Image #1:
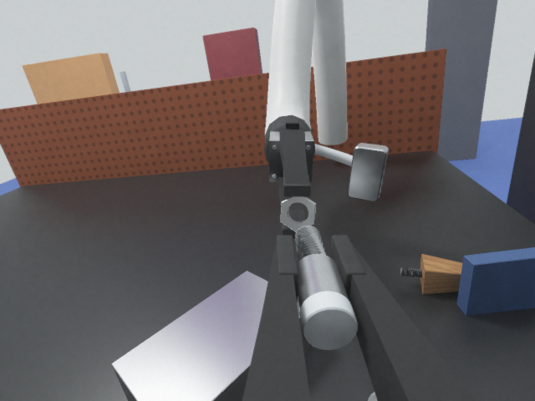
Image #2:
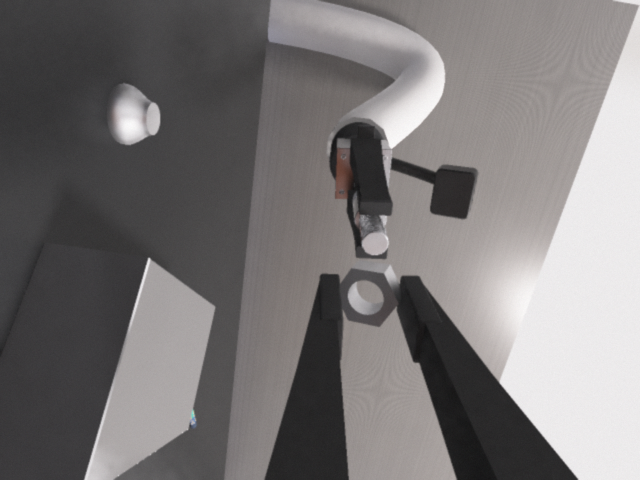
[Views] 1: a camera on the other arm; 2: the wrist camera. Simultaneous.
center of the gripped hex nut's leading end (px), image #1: [297, 213]
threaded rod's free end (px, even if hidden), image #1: [307, 236]
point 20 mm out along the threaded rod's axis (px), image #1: [303, 221]
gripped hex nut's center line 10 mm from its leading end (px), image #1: [298, 212]
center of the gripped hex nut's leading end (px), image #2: [372, 287]
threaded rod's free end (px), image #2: [375, 243]
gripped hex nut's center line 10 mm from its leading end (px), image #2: [367, 294]
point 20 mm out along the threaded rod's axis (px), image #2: [378, 260]
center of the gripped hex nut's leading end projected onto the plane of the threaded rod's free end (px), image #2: [366, 246]
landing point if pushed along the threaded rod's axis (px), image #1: [303, 243]
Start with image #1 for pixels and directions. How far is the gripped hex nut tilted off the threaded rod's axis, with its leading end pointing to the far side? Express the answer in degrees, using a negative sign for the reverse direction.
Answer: -21
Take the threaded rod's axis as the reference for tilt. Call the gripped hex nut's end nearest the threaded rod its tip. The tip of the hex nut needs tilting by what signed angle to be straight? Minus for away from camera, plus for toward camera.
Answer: -21°
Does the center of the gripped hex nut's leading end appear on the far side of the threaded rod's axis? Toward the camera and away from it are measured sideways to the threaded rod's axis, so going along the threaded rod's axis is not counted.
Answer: yes
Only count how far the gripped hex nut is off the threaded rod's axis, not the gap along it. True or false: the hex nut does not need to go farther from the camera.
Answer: True
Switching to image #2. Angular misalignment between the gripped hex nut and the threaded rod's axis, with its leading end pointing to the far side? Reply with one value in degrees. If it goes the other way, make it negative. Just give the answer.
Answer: 15
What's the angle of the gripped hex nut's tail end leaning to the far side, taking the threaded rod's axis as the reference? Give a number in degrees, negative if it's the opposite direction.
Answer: -15
